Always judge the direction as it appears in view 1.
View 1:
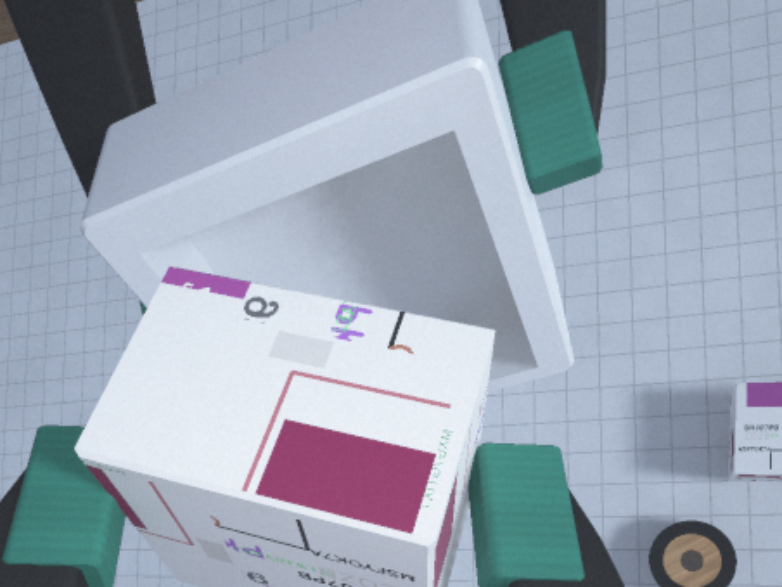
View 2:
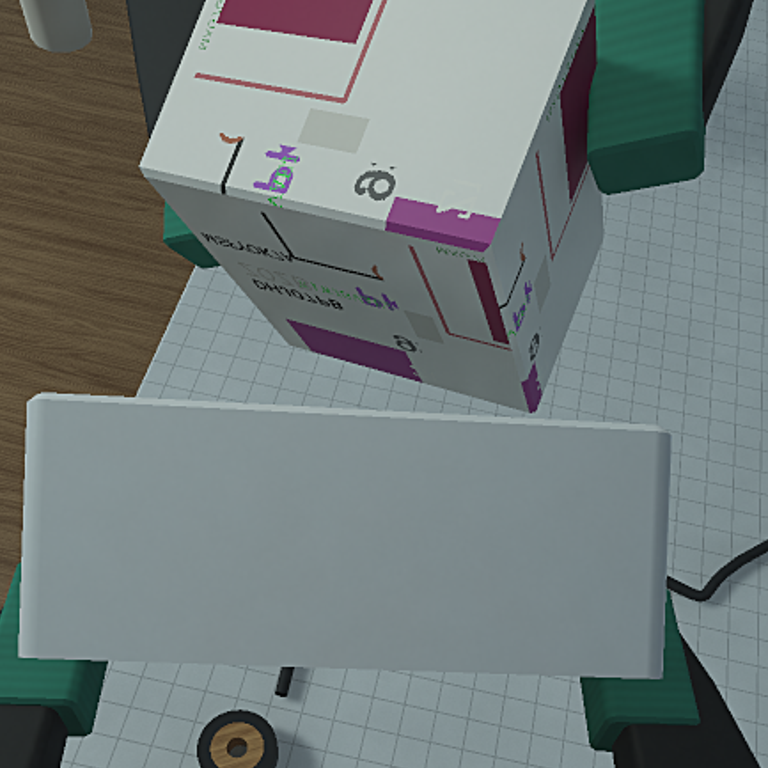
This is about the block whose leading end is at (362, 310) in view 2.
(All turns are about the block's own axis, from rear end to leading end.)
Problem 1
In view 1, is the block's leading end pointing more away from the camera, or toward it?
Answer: Away

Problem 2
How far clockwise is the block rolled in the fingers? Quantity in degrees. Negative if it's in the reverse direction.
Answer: -9
